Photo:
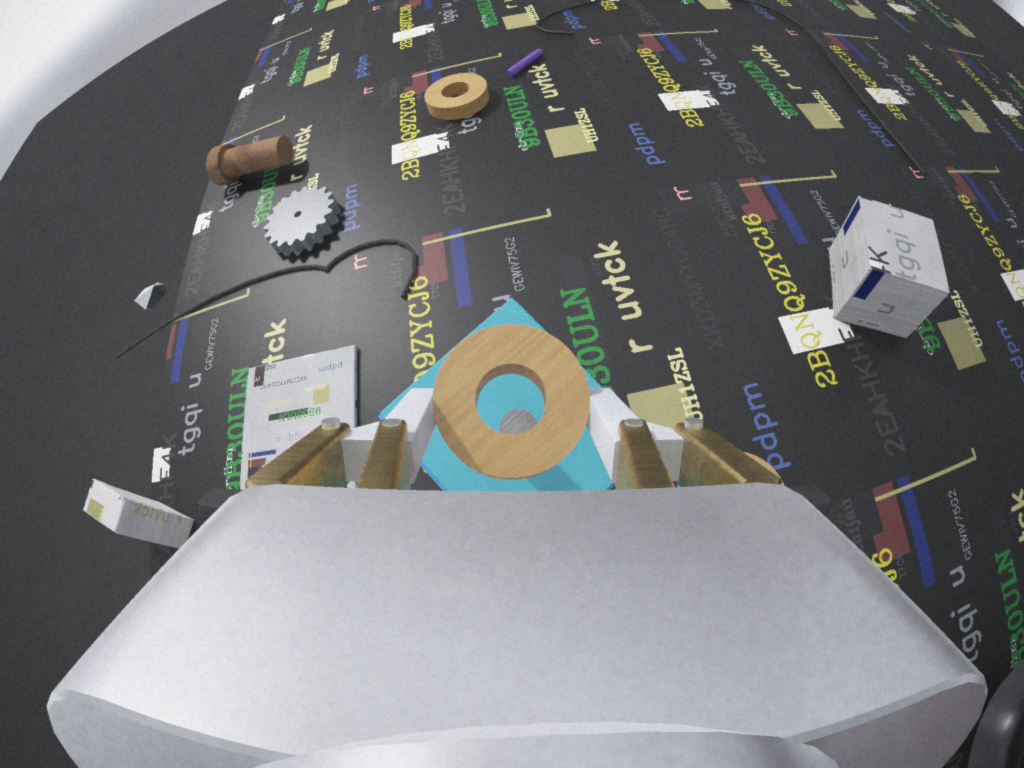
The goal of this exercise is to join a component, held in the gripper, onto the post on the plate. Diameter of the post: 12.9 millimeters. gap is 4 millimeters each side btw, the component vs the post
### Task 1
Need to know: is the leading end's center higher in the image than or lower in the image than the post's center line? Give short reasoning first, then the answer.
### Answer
Leading end at (510, 406), post at (518, 428)
Gap along the axis ≈ 9.5 mm
Pushed straight on, it lands at (510, 412)
Its miss has a component of 16.2 px up in the image
Scale that way ≈ 3.0 px/mm
Offset = 16.2 / 3.0 = 5.4 mm
Answer: higher

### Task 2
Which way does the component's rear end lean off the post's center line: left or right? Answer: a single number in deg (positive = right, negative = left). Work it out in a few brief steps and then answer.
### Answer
Leading end at (510, 406)
10 mm back along its center line: (511, 399)
If it were straight, that would be at (511, 399)
The difference has a component of 0.2 px right
At about 3.43 px/mm, that's 0.2 / 3.43 = 0.1 mm
Its rear end leans asin(0.1 / 10) = 1° that way, so its leading end points left
Answer: +1
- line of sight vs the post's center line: 9°
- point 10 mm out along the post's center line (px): (519, 423)
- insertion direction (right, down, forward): [-0.01, 0.24, 0.97]
